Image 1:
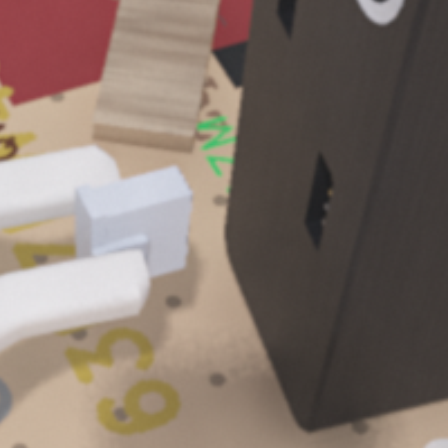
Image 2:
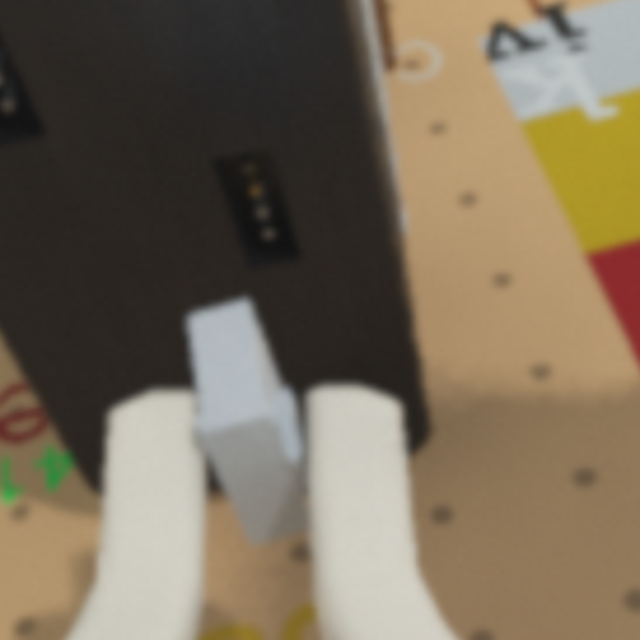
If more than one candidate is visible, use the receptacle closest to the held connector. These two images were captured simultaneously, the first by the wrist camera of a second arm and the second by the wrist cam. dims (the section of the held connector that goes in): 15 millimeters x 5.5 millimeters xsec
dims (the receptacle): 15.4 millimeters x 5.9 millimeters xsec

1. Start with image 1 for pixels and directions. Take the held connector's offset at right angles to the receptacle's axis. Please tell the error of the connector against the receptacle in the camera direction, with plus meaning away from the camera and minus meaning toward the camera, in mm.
+1.7 mm
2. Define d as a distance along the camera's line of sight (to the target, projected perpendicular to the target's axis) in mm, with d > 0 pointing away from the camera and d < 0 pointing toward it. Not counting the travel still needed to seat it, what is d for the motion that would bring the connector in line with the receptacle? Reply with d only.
-1.7
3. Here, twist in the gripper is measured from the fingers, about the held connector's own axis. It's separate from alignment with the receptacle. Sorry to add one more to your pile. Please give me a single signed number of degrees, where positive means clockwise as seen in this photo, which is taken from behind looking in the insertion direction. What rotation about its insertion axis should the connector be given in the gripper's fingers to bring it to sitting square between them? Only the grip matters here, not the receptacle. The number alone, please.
13
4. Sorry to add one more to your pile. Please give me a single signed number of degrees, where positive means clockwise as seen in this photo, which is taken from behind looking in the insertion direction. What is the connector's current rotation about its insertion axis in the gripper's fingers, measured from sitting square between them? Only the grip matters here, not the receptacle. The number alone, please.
-13
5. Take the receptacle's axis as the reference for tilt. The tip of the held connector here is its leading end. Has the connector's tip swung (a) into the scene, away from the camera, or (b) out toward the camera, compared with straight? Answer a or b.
a
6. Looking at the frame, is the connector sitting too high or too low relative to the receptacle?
Too high
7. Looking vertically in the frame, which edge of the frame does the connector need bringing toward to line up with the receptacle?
The bottom edge
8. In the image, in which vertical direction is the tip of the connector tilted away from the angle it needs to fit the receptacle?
Up
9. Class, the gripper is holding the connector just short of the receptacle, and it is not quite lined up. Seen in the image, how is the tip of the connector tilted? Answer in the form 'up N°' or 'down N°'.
up 4°
